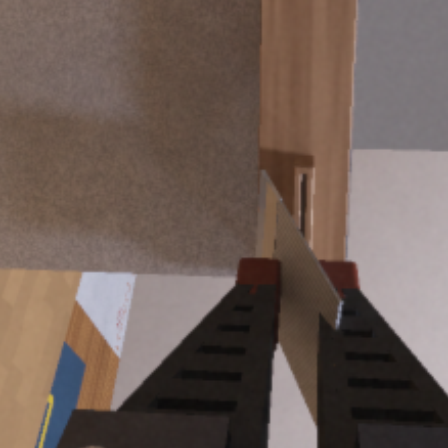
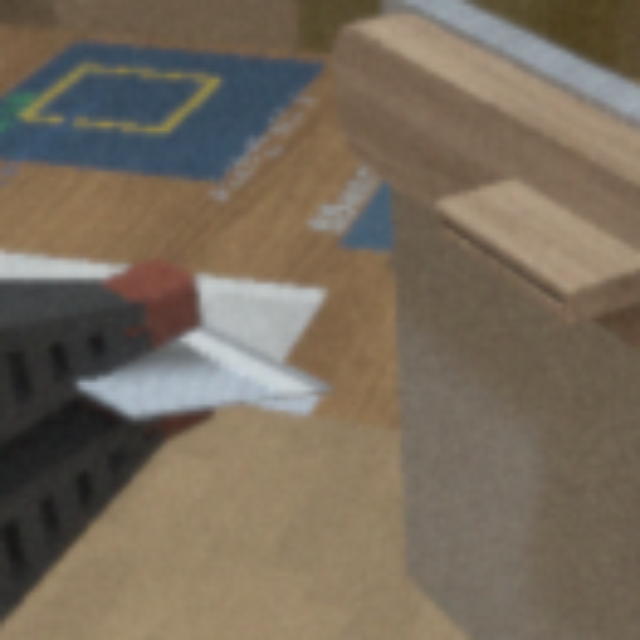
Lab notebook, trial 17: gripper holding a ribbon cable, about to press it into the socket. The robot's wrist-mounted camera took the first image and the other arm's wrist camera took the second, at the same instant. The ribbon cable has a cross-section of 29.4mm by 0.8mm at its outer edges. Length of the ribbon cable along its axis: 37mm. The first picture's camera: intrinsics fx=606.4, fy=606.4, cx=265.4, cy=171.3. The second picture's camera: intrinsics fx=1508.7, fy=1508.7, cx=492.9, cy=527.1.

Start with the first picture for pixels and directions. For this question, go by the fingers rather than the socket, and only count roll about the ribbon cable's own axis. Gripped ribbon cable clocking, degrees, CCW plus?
-4°
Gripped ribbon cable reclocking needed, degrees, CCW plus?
+4°
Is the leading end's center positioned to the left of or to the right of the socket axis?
Left
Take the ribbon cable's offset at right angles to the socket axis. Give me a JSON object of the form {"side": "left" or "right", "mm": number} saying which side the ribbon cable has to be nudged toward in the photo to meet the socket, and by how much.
{"side": "right", "mm": 10}
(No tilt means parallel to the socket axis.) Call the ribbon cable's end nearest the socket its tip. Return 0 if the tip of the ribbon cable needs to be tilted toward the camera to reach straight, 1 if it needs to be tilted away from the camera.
1
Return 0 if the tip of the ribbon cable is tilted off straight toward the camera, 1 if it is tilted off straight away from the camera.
0
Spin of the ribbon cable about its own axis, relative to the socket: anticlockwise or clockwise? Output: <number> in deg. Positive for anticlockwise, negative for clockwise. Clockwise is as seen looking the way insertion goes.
0
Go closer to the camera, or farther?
Farther.
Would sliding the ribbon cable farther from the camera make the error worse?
No
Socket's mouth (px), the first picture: [302, 230]
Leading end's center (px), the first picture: [258, 232]
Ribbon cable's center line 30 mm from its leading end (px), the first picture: [313, 341]
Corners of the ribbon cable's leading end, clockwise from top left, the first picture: [260, 172], [264, 171], [257, 284], [253, 285]
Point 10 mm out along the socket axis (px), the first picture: [302, 243]
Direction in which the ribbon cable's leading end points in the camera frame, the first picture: [-0.31, -0.51, 0.80]
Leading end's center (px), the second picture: [256, 351]
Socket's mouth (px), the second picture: [499, 260]
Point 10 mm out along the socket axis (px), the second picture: [439, 279]
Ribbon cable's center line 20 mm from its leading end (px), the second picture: [151, 360]
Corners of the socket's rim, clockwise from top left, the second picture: [442, 218], [561, 298], [561, 306], [442, 226]
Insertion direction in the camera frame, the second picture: [0.83, -0.34, 0.45]
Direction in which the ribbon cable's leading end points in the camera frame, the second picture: [0.55, -0.16, 0.82]
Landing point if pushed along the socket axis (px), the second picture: [458, 287]
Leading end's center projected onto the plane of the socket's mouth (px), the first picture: [268, 189]
